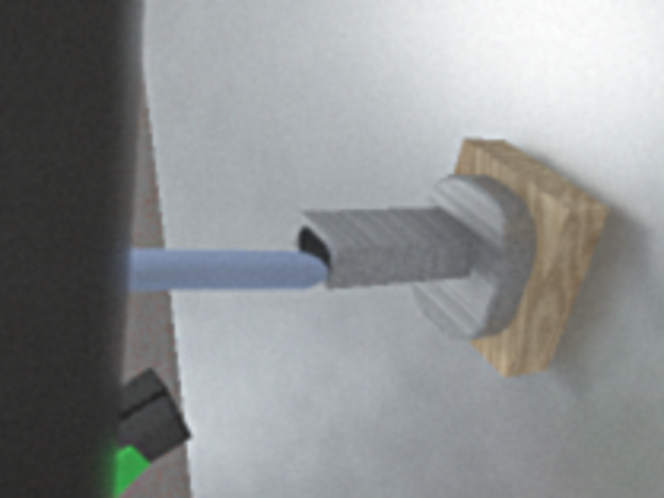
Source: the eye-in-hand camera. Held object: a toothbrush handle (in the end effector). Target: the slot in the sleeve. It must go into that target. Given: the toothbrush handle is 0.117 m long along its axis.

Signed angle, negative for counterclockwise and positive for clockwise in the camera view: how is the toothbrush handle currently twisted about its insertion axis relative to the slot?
-12°
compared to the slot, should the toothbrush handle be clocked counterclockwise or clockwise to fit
clockwise
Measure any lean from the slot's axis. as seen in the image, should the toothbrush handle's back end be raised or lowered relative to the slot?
it should be lowered.
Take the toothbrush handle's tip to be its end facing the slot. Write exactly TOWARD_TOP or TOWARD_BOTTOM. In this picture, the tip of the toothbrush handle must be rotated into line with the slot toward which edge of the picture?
TOWARD_TOP
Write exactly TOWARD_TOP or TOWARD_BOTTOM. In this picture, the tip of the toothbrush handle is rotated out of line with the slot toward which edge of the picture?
TOWARD_BOTTOM
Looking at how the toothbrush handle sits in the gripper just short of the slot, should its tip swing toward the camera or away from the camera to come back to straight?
Its tip should swing 9° away from the camera.
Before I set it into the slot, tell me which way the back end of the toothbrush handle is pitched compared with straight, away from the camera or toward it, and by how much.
Away from the camera by 9°
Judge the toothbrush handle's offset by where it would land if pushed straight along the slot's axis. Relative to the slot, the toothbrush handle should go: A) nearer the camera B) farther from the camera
B
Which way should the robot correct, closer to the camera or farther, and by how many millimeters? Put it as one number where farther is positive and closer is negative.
+3 mm
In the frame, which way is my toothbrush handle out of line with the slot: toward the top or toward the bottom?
bottom
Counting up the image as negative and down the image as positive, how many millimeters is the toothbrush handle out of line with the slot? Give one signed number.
+4 mm
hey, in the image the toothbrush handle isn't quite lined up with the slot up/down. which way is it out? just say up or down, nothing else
down
